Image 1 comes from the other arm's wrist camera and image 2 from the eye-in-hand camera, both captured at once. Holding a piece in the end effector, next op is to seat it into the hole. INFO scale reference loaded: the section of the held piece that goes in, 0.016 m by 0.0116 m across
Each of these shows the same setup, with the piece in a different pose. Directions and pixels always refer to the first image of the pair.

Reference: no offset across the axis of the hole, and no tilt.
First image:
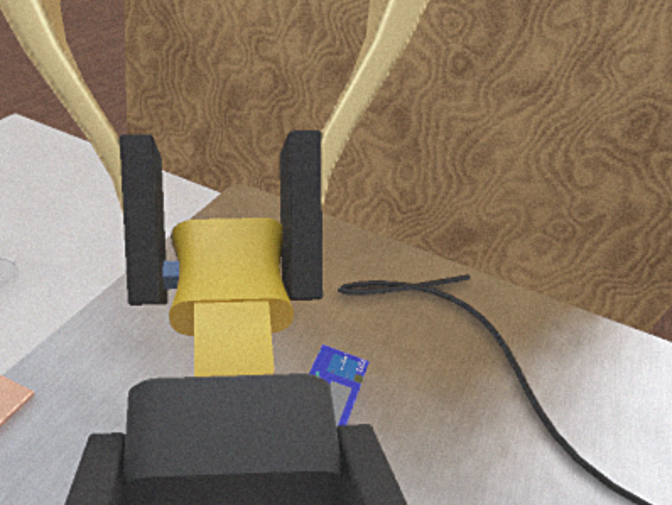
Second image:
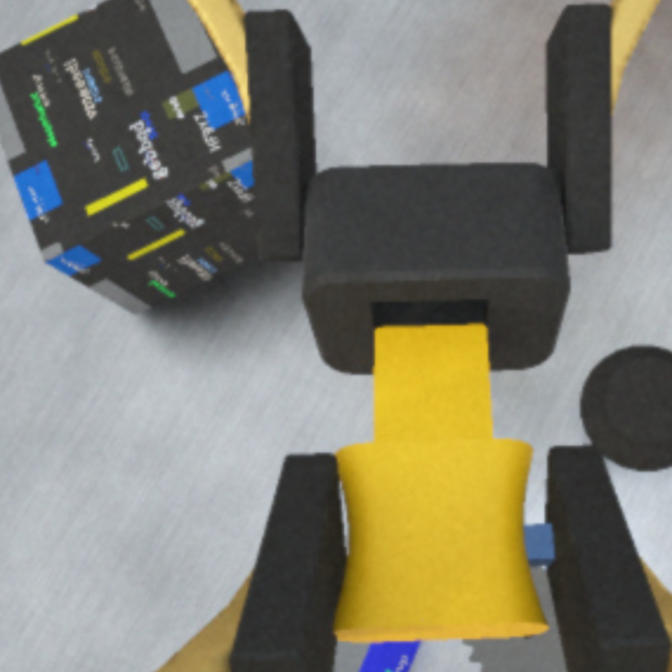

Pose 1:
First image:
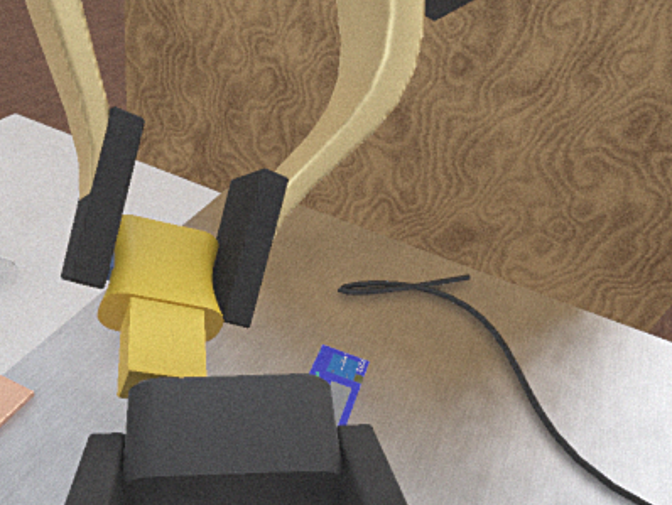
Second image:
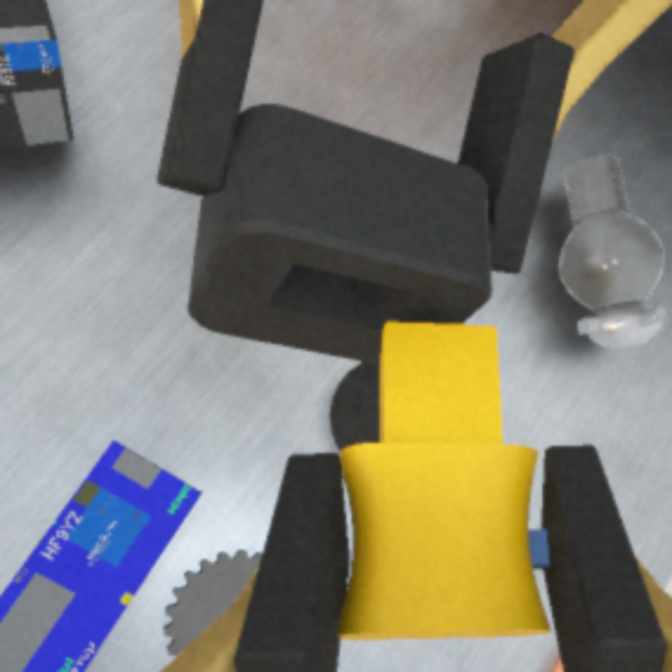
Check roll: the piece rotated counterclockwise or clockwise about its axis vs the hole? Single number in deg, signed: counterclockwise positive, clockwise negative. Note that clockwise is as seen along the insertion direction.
20
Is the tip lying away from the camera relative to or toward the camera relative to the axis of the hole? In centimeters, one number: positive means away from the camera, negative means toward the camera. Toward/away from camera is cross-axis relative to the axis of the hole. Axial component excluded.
-0.01
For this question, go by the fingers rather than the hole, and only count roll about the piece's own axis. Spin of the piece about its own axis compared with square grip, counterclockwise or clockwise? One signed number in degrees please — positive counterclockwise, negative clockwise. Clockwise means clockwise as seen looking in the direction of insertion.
-7
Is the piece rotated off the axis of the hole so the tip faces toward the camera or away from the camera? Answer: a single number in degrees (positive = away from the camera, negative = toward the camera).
-2
